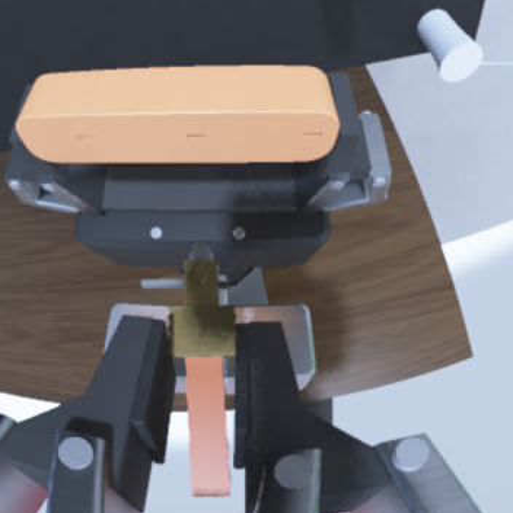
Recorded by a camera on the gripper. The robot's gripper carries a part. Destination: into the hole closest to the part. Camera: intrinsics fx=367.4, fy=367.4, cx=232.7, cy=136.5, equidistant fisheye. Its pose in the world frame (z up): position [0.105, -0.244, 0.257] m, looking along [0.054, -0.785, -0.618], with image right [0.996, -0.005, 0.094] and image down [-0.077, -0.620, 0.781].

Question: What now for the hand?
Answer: Tilt the part's back end 3° left, pivoting on its tip. Move the part 2.2 mm left and 2.6 mm towards the camera. Then slide it straight in.
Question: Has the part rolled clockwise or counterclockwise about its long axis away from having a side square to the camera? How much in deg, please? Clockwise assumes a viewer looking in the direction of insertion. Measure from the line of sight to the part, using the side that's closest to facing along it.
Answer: Unclear from this view: probably between 21° clockwise and 10° counterclockwise. A closer look or another angle would help.
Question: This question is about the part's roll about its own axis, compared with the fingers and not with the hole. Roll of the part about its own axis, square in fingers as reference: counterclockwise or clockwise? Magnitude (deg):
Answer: Can't tell exactly from this view: probably between 11° clockwise and 19° counterclockwise. I'd look again from closer, or from another side.
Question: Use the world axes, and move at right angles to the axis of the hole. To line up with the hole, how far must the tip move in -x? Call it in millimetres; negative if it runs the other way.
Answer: 1.9
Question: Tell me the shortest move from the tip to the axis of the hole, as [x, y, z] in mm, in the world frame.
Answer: [-1.9, 2.8, -0.2]
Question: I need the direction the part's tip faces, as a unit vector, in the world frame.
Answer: [0.03, -0.01, -1.00]
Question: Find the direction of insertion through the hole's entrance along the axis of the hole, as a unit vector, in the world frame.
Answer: [0.08, -0.01, -1.00]
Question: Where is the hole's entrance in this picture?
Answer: [196, 136]
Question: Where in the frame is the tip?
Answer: [200, 242]
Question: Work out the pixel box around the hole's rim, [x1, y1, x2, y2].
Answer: [186, 134, 206, 138]
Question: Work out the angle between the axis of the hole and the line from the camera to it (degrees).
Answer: 51°
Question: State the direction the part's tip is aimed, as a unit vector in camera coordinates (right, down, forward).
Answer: [-0.06, -0.78, 0.62]
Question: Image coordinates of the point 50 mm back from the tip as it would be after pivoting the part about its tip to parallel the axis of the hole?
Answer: [197, 486]
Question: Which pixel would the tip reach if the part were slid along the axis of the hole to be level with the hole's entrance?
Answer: [204, 143]
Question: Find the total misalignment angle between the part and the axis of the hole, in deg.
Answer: 3°
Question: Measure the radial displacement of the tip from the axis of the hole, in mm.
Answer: 3.4 mm
